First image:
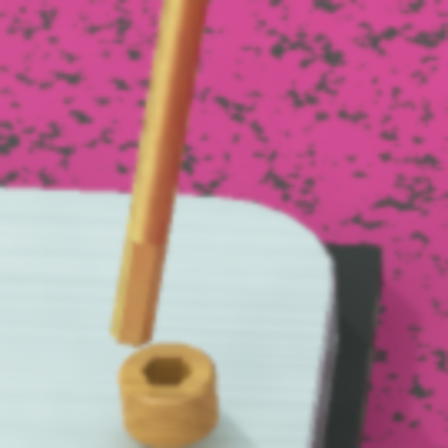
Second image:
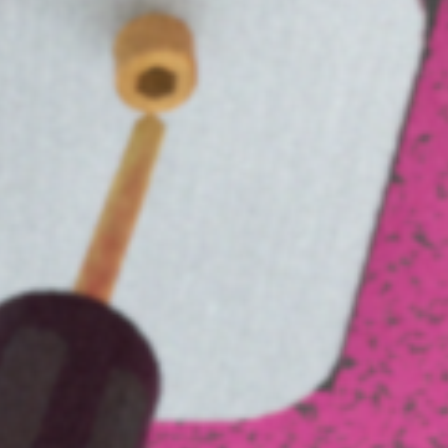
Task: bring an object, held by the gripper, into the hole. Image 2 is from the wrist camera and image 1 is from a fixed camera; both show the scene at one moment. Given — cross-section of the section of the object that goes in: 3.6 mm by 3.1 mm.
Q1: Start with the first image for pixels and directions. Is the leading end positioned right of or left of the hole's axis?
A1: left
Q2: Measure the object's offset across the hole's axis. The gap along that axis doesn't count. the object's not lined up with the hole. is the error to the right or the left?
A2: to the left
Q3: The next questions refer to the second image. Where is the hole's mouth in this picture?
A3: [156, 83]
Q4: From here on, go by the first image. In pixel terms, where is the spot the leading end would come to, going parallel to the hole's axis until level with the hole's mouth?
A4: [133, 365]
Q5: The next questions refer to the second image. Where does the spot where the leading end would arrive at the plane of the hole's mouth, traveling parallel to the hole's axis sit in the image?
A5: [149, 107]
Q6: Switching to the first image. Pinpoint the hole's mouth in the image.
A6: [166, 370]
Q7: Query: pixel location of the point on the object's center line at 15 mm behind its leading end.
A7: [156, 182]
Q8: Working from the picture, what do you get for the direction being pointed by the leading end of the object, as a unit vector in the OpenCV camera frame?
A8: [-0.26, 0.86, 0.43]
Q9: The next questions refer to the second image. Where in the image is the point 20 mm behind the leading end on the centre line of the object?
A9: [111, 237]
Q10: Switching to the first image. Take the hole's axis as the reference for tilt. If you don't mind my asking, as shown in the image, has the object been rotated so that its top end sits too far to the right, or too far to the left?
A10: Its top end sits 13° too far to the right.
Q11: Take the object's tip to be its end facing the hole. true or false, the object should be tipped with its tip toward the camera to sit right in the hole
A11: false
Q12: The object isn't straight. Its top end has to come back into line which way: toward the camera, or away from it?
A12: toward
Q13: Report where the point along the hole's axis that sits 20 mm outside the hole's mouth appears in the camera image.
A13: [150, 186]
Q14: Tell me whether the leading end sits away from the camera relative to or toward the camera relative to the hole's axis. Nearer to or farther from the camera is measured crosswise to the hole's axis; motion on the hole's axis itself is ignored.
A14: away
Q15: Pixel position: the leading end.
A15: [130, 339]
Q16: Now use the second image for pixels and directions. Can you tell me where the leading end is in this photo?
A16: [150, 127]
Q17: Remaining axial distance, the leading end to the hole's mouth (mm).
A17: 3 mm
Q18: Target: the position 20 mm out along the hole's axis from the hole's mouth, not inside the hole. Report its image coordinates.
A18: [168, 228]
